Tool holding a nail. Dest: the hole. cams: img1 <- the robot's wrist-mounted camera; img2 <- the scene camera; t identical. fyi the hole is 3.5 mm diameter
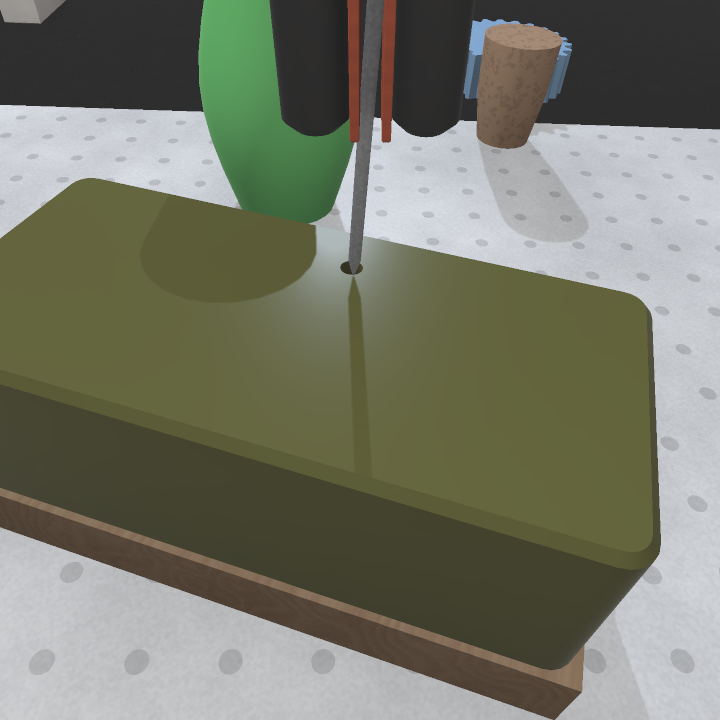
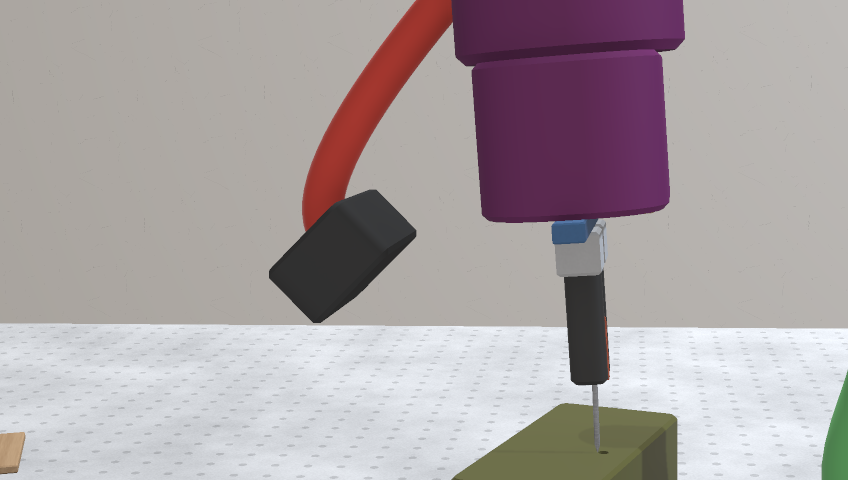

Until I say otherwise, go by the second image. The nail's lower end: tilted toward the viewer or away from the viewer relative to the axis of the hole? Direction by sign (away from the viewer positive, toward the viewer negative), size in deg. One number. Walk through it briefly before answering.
If it were straight, the nail would be seen about 73° from end-on
It's seen about 71° from end-on
Its top leans 73 - 71 = 2° toward the viewer, so its lower end points away from the viewer
Final answer: 2
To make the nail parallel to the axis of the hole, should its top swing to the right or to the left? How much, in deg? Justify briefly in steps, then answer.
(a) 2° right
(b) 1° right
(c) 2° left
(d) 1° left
Lower end at (597, 452)
20 mm back along its center line: (595, 393)
If it were straight, that would be at (597, 392)
The difference has a component of 2.2 px to the left
At about 3.09 px/mm, that's 2.2 / 3.09 = 0.7 mm
Its top leans asin(0.7 / 20) = 2° that way, so its lower end points to the right
Final answer: a
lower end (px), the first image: (353, 274)
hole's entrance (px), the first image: (351, 267)
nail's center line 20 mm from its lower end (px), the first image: (363, 150)
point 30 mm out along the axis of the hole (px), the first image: (359, 58)
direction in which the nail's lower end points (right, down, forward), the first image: [-0.07, 0.67, 0.74]
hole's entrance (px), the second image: (603, 452)
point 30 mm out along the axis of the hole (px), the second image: (603, 363)
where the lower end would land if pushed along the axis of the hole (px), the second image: (597, 452)
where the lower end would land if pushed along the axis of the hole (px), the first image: (353, 275)
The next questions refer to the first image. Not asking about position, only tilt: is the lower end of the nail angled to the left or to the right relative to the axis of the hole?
left
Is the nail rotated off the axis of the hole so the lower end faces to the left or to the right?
left
